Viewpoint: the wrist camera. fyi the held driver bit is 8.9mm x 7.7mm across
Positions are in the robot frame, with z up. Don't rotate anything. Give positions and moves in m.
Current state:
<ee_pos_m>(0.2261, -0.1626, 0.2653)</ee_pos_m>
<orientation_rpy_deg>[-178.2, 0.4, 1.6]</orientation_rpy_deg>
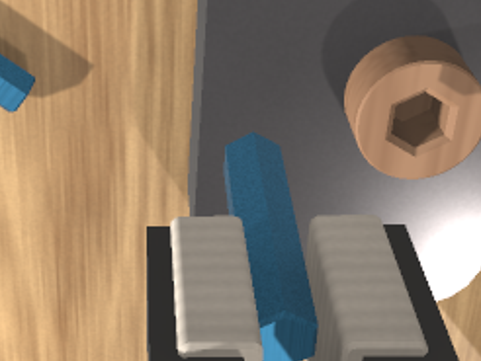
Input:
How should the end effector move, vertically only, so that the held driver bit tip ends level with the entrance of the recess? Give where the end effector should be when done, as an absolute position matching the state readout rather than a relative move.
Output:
(0.2261, -0.1626, 0.2485)

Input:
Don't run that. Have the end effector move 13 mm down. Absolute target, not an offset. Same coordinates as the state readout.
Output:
(0.2261, -0.1626, 0.2523)
